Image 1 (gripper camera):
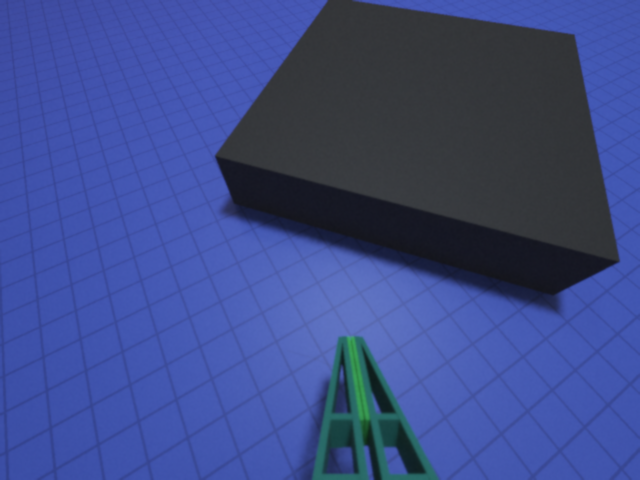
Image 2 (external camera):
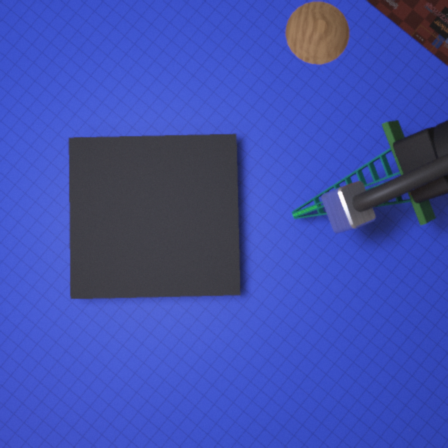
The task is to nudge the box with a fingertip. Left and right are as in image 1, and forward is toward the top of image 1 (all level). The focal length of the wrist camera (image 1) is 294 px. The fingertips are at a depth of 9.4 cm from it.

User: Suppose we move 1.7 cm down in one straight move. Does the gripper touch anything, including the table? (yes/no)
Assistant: no

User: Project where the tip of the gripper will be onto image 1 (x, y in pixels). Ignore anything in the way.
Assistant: (345, 355)

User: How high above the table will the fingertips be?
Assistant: 1.1 cm

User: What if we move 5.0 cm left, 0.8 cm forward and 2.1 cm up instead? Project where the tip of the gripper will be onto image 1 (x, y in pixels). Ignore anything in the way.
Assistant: (169, 299)

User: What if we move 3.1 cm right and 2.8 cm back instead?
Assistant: (469, 454)

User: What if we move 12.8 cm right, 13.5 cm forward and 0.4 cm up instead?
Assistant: (573, 84)

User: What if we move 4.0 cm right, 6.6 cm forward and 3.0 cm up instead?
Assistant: (462, 130)

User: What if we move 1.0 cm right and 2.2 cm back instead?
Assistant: (389, 430)

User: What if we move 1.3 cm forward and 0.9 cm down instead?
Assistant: (346, 314)

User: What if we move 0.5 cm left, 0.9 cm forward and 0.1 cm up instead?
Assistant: (334, 317)

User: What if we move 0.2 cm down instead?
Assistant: (349, 348)
